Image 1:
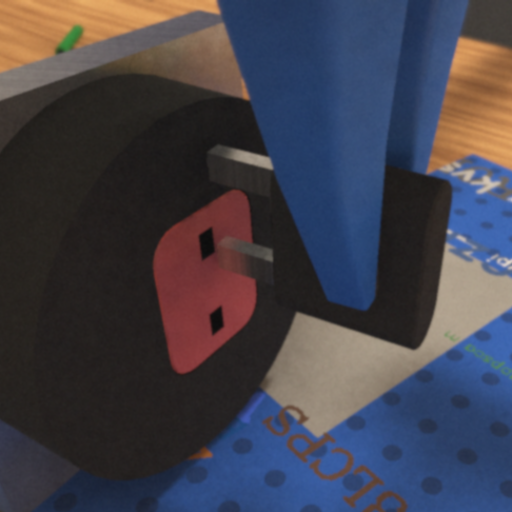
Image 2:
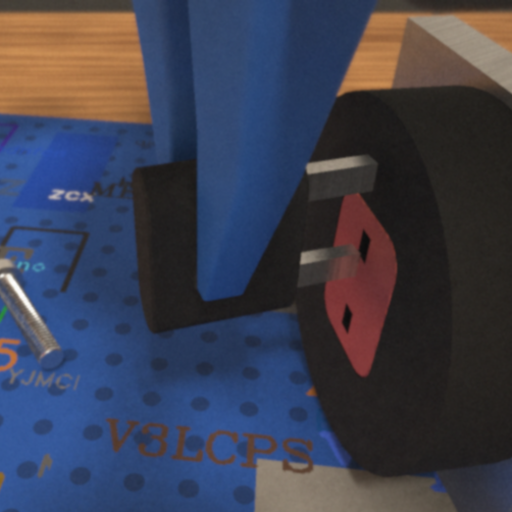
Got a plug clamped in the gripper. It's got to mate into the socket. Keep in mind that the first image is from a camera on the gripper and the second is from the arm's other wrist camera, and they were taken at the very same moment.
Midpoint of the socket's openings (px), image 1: (212, 283)
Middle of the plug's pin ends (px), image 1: (216, 208)
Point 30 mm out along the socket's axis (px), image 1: (320, 328)
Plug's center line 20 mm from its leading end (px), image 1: (299, 233)
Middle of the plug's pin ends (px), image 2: (363, 218)
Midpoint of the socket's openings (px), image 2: (355, 284)
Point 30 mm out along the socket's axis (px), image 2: (231, 295)
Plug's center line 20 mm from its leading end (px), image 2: (277, 233)
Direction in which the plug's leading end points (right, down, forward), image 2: [0.96, -0.18, 0.21]
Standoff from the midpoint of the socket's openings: 2.5 mm
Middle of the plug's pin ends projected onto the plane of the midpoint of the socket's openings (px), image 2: (374, 217)
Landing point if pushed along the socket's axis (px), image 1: (207, 205)

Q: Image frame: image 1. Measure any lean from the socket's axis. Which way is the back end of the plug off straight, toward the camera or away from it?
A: Away from the camera, by 5.8°.

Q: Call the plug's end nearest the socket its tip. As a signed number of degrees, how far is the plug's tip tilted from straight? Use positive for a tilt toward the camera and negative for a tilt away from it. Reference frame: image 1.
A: +5.8°

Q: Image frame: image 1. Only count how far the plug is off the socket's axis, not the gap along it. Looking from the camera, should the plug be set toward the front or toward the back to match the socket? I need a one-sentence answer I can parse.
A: It should be set toward the back.

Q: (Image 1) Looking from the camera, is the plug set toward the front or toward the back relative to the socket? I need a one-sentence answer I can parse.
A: It is set toward the front.

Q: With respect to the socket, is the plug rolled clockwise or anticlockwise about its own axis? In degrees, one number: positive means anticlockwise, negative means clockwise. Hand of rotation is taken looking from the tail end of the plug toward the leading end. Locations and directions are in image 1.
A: 1.1

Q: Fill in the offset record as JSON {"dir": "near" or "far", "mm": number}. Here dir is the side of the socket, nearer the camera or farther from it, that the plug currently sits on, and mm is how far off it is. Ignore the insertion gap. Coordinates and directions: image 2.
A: {"dir": "near", "mm": 13.4}

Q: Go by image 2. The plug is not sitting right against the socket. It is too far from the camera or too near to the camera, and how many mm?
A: Too near to the camera, by 13.4 mm.
